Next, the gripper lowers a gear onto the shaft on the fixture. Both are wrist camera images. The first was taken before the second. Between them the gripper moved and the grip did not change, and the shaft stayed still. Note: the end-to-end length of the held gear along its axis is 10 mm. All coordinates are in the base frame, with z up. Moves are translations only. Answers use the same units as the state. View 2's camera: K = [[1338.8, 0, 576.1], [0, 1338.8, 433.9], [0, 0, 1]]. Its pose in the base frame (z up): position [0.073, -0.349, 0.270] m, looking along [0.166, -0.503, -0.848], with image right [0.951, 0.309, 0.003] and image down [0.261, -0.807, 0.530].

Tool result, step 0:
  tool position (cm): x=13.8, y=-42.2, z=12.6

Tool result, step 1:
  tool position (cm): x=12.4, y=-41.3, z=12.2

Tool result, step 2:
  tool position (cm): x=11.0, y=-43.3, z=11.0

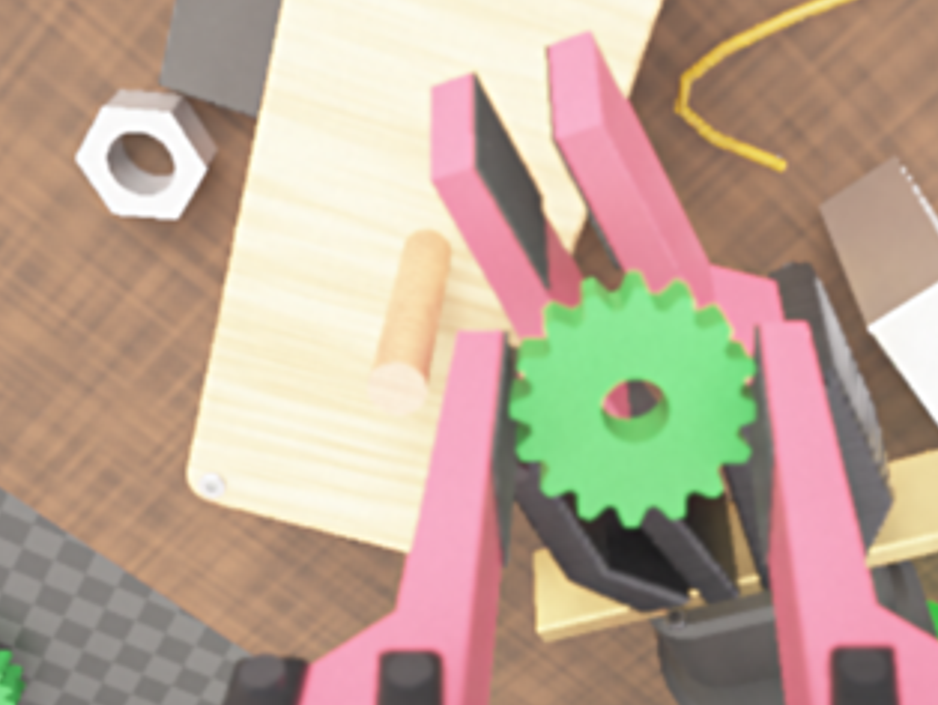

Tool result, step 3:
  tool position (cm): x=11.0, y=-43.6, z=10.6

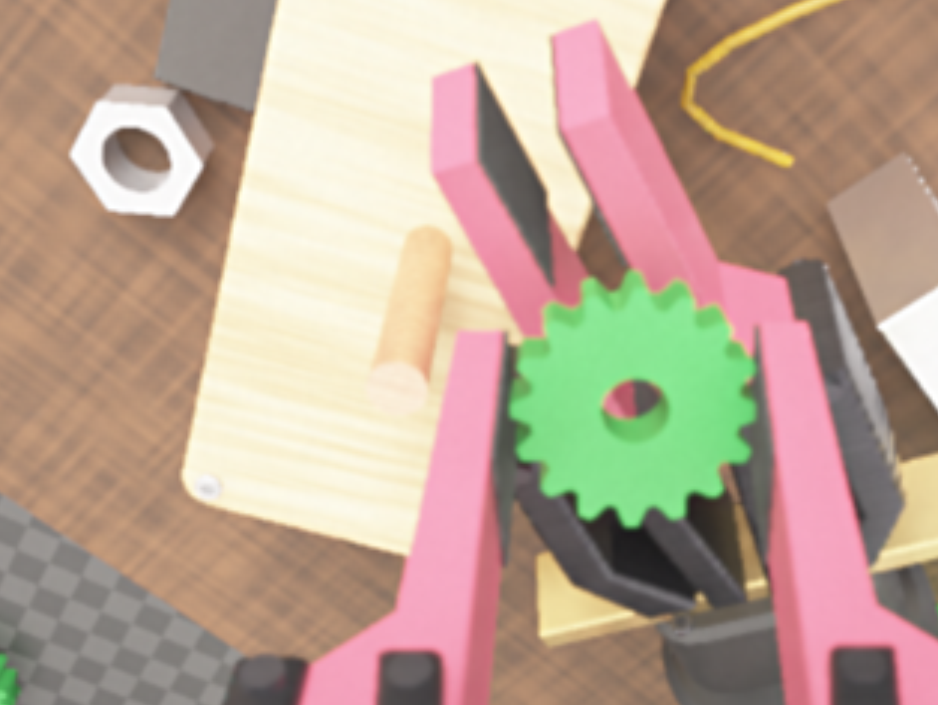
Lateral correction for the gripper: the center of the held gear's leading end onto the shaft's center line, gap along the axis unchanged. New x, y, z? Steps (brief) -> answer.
Now at x=11.0, y=-43.6, z=10.6
Move by x=-3.2, y=-1.3, z=0.0
x: 11.0 - 3.2 = 7.8
y: -43.6 - 1.3 = -44.9
z: 10.6 + 0.0 = 10.6
Final answer: x=7.8, y=-44.9, z=10.6
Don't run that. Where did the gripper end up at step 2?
x=11.0, y=-43.3, z=11.0
